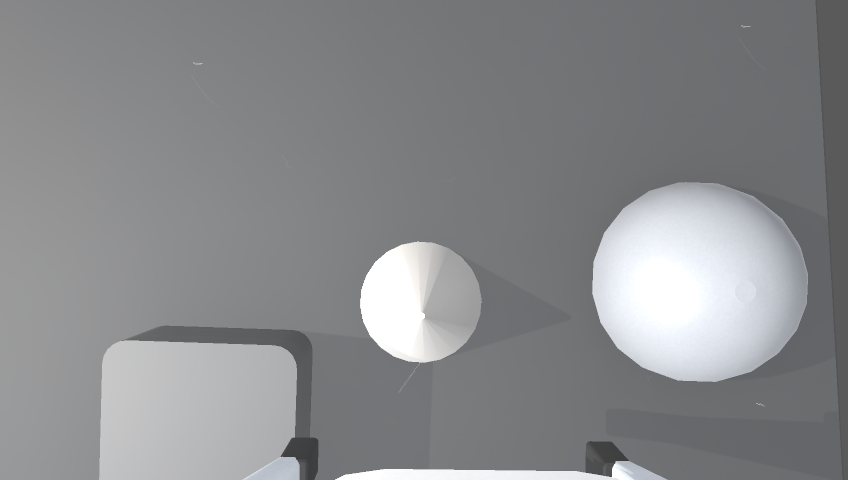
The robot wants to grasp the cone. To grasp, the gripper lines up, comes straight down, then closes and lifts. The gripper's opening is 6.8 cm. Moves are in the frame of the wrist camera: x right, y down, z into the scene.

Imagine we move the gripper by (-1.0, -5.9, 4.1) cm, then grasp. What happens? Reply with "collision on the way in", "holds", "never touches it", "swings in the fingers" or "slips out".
never touches it

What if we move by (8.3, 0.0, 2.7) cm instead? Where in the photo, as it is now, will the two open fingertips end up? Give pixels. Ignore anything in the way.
(611, 422) and (836, 425)

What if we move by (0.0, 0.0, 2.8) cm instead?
(335, 421) and (560, 424)

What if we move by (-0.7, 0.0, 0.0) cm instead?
(292, 455) and (559, 458)

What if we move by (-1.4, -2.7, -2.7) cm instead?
(230, 372) and (555, 377)

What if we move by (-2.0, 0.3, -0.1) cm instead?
(238, 470) and (507, 473)
